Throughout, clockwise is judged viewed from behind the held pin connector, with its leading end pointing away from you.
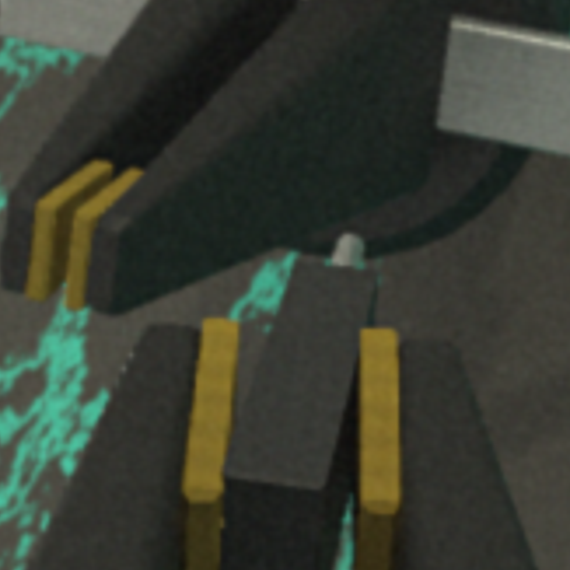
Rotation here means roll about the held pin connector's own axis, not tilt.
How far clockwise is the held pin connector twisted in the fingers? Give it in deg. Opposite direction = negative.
0
